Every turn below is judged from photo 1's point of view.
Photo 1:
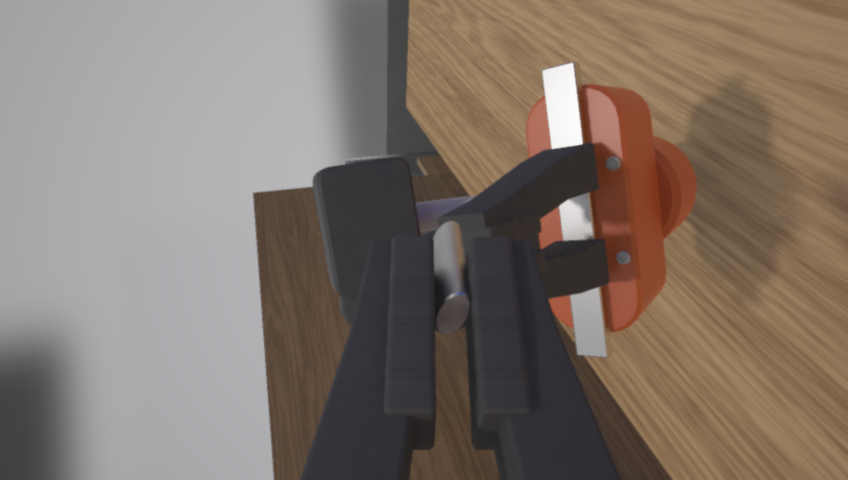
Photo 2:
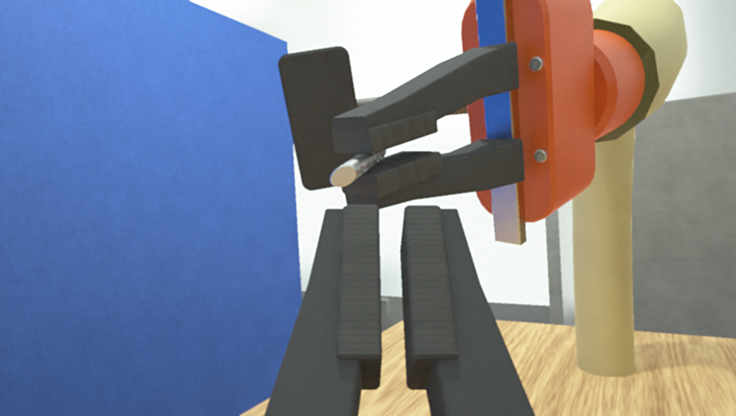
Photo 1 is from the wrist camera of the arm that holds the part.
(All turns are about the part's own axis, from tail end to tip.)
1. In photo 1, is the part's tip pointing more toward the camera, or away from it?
Away
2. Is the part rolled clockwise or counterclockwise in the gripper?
Clockwise
